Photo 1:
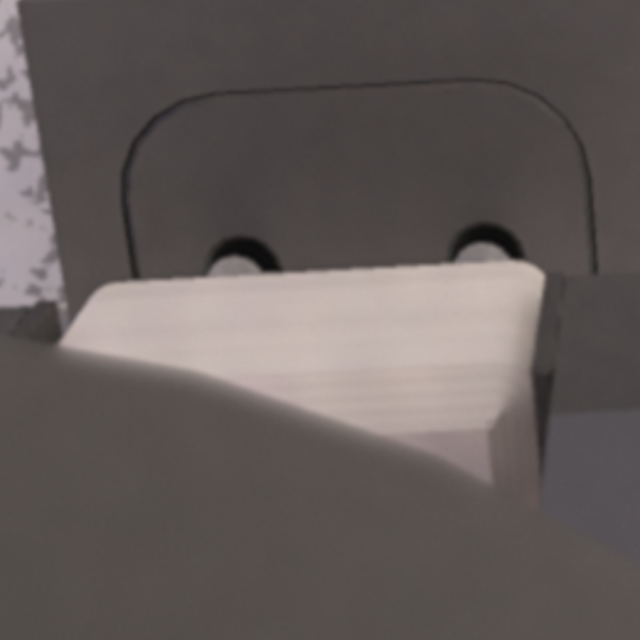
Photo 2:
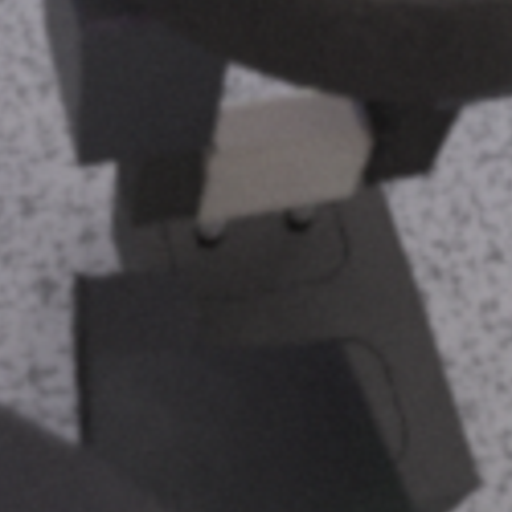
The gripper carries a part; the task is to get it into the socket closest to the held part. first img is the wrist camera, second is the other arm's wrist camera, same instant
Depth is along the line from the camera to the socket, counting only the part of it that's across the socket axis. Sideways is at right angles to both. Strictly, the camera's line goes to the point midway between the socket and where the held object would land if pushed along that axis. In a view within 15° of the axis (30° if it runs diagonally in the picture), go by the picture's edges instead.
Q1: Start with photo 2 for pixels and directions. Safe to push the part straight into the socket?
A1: Yes. It's lined up and straight, so push it straight in.

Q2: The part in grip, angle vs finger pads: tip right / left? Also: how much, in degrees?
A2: 0 degrees

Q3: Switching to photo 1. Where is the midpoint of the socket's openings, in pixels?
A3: (364, 265)

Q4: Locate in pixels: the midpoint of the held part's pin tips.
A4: (360, 274)

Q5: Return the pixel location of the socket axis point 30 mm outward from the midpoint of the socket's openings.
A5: (306, 424)

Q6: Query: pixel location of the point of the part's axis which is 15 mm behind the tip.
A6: (333, 349)

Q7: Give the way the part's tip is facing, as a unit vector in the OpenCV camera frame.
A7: [-0.03, -0.35, 0.94]

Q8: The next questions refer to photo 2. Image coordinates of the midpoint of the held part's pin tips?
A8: (254, 221)

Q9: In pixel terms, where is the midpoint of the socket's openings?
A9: (253, 227)

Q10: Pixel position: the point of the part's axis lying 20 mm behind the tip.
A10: (268, 172)

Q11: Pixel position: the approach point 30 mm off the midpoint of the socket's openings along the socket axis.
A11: (274, 153)

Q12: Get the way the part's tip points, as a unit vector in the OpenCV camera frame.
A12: [-0.05, 0.42, 0.91]

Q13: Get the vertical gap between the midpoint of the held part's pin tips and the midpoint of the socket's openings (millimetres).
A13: 3

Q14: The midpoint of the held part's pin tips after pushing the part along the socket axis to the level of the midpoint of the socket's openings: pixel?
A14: (253, 226)

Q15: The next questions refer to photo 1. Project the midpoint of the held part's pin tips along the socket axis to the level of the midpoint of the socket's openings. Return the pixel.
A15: (364, 263)

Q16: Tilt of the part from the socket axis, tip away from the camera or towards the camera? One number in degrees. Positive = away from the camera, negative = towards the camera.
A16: 0
